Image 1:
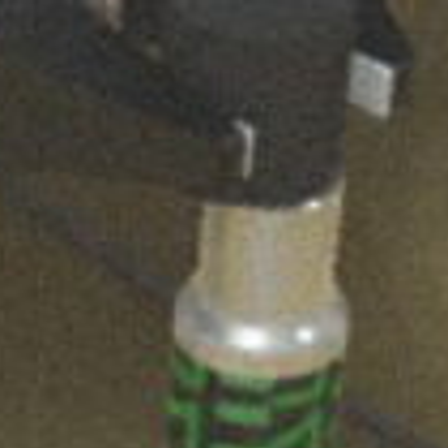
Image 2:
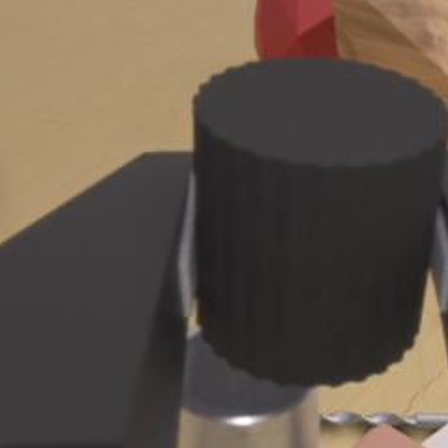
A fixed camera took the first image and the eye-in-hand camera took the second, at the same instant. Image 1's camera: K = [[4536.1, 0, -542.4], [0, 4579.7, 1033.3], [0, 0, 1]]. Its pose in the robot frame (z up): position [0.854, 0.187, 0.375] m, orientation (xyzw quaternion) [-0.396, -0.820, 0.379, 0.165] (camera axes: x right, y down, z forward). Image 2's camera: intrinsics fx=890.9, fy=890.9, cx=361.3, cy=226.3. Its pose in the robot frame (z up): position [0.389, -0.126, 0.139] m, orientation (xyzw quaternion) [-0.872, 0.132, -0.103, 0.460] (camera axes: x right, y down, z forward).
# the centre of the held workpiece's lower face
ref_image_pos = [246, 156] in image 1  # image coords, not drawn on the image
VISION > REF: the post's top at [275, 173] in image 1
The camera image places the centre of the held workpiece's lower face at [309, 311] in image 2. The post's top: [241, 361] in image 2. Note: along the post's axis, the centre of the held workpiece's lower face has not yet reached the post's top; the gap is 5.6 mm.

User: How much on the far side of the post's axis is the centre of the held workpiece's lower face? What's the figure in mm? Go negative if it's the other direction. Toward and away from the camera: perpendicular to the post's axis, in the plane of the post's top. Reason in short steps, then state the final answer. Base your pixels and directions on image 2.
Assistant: Image 2: lower end at [309, 311], post at [241, 361]
Image 1: lower end at [246, 156], post at [275, 173]
Let g be the gap along the axis, d the offset away from image 2's camera, and s the offset to the right in image 2
s ≈ 7.0 mm
In image 2 it looks 4.9 mm out along the axis: 0.74 g + 0.68 d - 0.03 s = 4.9
In image 1 it looks 1.8 mm out along the axis: 0.86 g - 0.35 d - 0.37 s = 1.8
Solving: g = 5.7 mm, d = 1.4 mm
Answer: 1.4

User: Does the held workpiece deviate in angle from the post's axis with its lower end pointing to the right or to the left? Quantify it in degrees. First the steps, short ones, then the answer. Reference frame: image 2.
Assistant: Lower end at [309, 311]
20 mm back along its center line: [321, 139]
If it were straight, that would be at [314, 142]
The difference has a component of 6.8 px to the right
At about 10.9 px/mm, that's 6.8 / 10.9 = 0.6 mm
Its tail end leans asin(0.6 / 20) = 2° that way, so its lower end points to the left
Answer: 2 degrees left

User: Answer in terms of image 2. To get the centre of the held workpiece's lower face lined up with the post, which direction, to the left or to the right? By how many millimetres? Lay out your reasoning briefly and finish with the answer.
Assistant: Lower end at [309, 311], post at [241, 361]
Gap along the axis ≈ 5.6 mm
Pushed straight on, it lands at [307, 352]
Its miss has a component of 66.0 px to the right
Scale that way ≈ 9.44 px/mm
Offset = 66.0 / 9.44 = 7.0 mm
Answer: 7.0 mm left

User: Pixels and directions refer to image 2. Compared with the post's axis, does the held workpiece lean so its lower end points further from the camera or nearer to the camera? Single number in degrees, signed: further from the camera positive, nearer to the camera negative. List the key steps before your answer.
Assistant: Lower end at [309, 311]
20 mm back along its center line: [321, 139]
If it were straight, that would be at [314, 142]
The difference has a component of 2.9 px further from the camera
At about 5.25 px/mm, that's 2.9 / 5.25 = 0.6 mm
Its tail end leans asin(0.6 / 20) = 2° that way, so its lower end points nearer to the camera
Answer: -2
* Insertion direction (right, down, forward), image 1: [0.03, 0.75, 0.66]
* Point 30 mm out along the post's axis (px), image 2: [235, 104]
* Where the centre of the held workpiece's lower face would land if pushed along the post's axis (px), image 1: [242, 196]
